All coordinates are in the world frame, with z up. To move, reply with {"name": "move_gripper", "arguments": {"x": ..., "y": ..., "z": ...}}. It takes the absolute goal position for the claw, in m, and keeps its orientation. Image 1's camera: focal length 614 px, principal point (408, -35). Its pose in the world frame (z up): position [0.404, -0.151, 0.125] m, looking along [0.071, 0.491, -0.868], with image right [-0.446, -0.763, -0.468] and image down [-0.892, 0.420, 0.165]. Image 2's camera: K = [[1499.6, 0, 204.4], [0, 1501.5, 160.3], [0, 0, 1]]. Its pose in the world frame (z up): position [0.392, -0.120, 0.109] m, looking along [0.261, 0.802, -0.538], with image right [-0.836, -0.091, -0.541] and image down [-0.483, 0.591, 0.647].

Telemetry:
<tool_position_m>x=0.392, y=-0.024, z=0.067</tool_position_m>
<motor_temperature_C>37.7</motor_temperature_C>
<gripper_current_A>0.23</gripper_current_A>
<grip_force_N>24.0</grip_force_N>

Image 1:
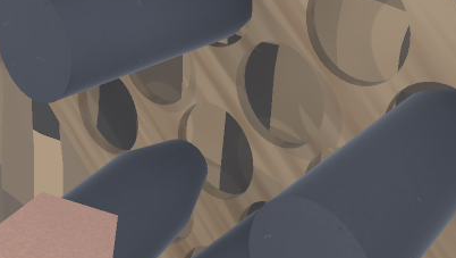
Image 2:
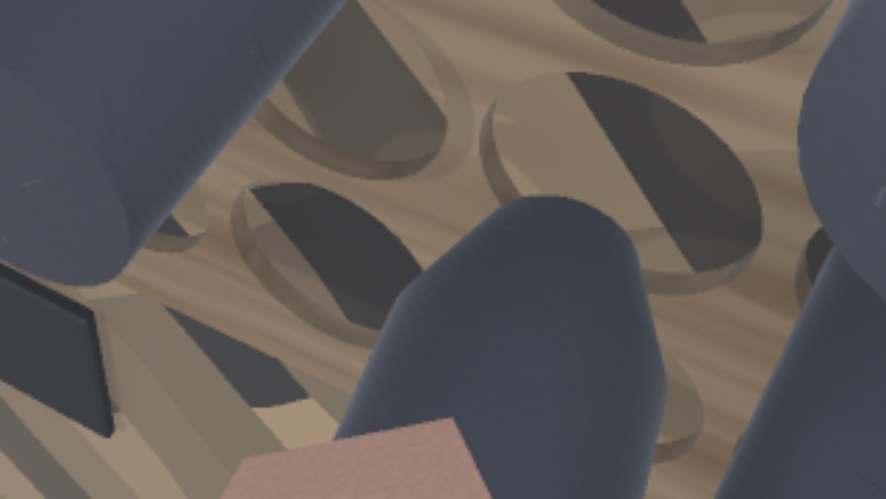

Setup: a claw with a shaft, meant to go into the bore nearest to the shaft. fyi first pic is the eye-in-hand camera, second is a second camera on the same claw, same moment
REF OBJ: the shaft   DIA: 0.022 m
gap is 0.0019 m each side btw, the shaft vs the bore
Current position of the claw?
x=0.392, y=-0.024, z=0.067
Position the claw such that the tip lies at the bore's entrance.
{"name": "move_gripper", "arguments": {"x": 0.391, "y": -0.024, "z": 0.057}}
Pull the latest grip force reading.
24.0 N
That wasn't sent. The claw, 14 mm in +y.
{"name": "move_gripper", "arguments": {"x": 0.392, "y": -0.010, "z": 0.067}}
